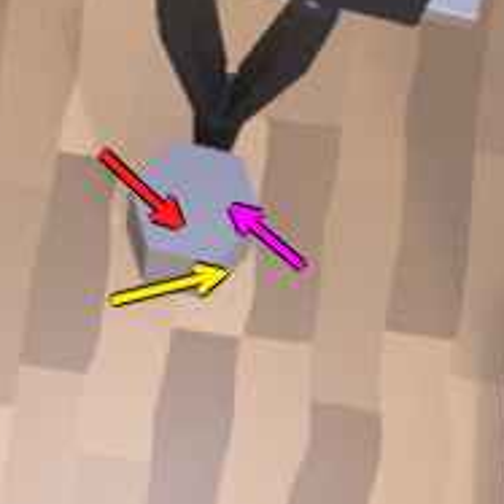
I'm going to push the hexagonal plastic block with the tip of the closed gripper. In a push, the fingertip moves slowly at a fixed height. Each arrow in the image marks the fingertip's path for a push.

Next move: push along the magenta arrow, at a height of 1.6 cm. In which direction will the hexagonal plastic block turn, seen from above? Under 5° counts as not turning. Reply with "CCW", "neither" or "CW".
CCW
